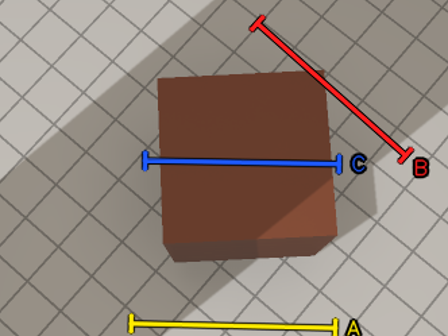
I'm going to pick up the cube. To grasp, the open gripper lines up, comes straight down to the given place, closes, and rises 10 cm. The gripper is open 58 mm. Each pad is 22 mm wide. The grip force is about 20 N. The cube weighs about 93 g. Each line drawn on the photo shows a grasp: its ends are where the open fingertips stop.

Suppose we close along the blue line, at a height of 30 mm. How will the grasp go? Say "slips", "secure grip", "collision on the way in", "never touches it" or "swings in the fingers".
secure grip
